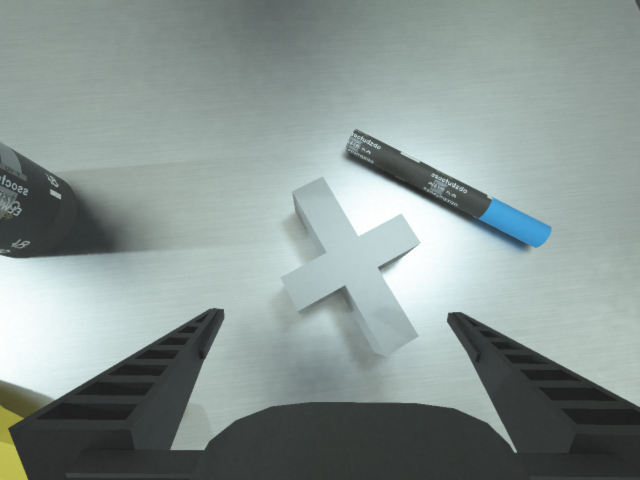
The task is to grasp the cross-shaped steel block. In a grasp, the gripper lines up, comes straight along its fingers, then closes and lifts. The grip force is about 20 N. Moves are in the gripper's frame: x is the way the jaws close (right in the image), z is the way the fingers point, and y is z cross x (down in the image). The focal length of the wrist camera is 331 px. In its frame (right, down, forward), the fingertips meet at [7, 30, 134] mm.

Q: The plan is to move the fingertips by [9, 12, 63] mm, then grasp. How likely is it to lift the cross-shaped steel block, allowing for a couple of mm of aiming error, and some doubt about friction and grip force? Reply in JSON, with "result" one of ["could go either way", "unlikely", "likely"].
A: {"result": "likely"}

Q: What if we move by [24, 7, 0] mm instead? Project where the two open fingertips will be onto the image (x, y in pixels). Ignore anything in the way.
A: [285, 329] and [502, 332]

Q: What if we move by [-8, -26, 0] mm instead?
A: [197, 253] and [435, 257]

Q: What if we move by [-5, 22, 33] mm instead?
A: [235, 314] and [408, 317]

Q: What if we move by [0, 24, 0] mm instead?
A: [229, 362] and [439, 365]

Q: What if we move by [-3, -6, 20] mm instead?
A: [228, 276] and [425, 279]

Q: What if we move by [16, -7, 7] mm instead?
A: [266, 289] and [481, 293]

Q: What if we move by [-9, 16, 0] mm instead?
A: [205, 346] and [419, 349]

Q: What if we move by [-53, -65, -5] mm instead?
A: [39, 143] and [321, 150]
